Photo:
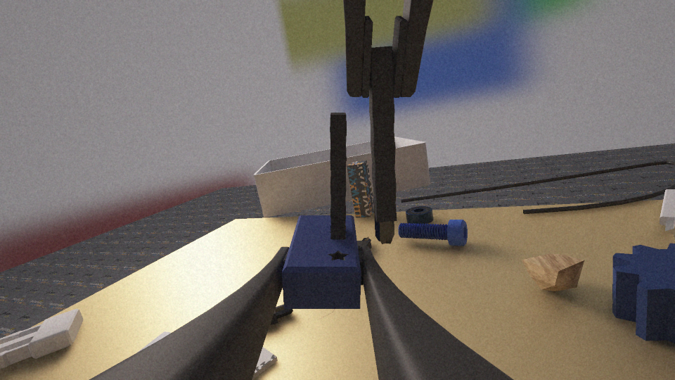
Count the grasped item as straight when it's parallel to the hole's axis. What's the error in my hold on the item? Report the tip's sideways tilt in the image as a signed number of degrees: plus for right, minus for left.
4°

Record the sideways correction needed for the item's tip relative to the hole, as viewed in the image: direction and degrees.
Left, 4°

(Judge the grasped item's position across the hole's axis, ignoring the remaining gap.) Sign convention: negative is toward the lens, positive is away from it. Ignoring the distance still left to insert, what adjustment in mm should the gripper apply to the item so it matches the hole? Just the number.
7

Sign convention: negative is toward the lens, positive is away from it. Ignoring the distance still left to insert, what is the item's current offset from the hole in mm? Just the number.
-7

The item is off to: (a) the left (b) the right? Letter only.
b

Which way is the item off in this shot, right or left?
It's off to the right.

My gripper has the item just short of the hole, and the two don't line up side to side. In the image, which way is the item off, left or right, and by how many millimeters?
Right, 16 mm
